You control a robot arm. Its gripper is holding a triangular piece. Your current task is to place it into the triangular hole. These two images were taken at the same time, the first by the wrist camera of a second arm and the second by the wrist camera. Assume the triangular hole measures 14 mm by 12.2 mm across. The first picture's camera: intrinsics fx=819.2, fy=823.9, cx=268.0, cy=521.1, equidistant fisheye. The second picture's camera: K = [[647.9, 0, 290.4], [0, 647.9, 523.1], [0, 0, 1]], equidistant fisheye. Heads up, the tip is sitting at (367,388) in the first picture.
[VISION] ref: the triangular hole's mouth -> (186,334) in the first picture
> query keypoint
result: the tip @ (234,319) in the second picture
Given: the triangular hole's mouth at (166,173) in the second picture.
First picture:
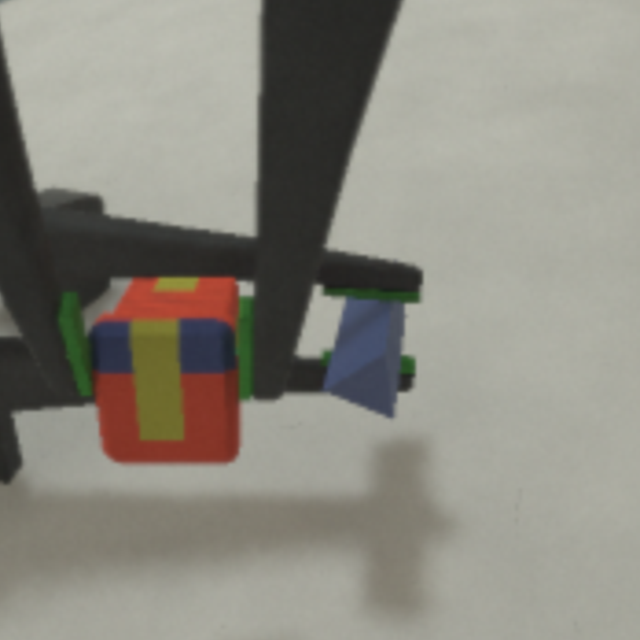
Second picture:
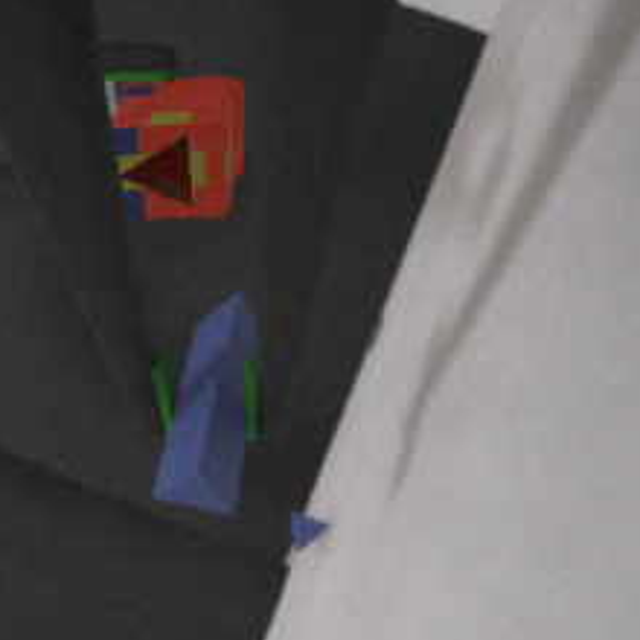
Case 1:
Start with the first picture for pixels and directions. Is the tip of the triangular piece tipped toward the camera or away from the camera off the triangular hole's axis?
Away

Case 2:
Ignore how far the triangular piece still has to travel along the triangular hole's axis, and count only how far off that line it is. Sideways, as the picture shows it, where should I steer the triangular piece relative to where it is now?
Further left

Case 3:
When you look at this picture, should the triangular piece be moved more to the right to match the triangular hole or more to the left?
left

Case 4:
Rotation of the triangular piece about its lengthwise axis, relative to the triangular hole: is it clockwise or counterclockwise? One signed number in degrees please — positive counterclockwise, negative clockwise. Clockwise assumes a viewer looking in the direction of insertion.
20

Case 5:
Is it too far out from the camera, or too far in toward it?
Too far out from the camera, 8 mm.

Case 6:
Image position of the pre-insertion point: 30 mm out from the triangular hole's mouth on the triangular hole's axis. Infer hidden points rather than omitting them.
(207,276)

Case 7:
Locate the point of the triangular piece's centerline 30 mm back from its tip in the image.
(380,307)

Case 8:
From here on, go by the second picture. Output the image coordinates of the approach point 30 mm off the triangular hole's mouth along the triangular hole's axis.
(135,271)

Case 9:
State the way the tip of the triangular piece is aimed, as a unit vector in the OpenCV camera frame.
[0.12, -0.89, 0.44]

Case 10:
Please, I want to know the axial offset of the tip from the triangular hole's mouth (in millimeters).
1 mm

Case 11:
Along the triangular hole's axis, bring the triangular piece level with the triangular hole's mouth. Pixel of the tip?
(234,314)

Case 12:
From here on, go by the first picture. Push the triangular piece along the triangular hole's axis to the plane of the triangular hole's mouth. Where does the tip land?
(367,392)

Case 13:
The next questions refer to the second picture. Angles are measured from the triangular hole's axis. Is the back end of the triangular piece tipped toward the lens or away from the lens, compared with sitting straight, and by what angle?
Away from the lens, 9°

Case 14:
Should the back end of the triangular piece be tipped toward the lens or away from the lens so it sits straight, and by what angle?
Toward the lens, 9°
